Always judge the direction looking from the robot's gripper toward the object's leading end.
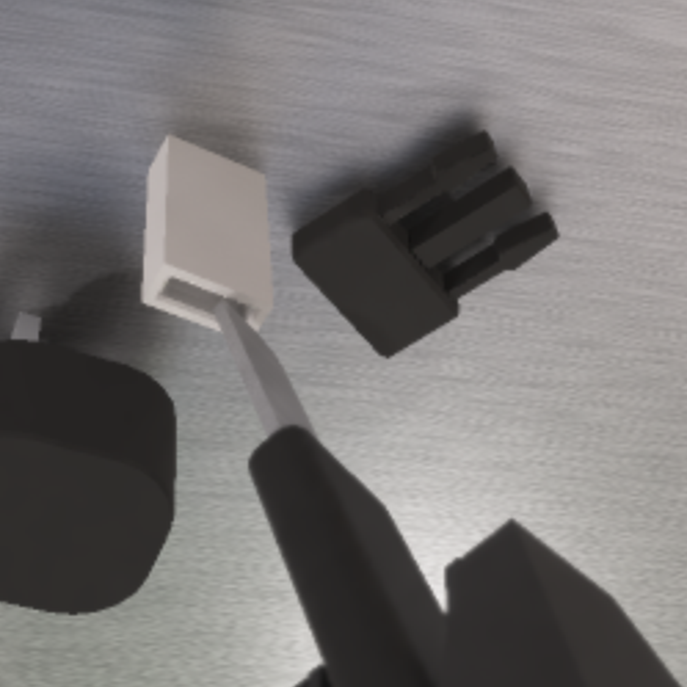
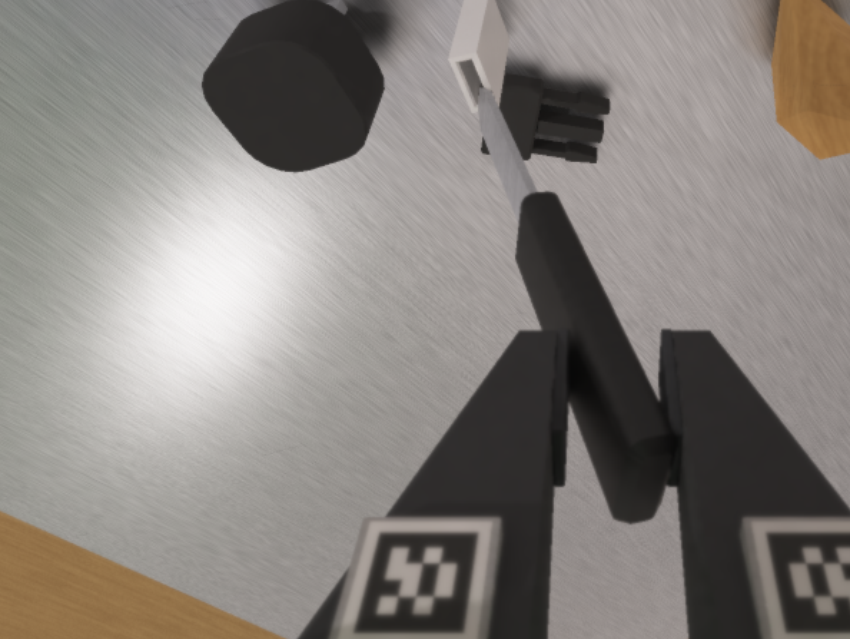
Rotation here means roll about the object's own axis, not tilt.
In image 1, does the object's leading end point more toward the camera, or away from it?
away
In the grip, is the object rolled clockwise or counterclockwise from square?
clockwise
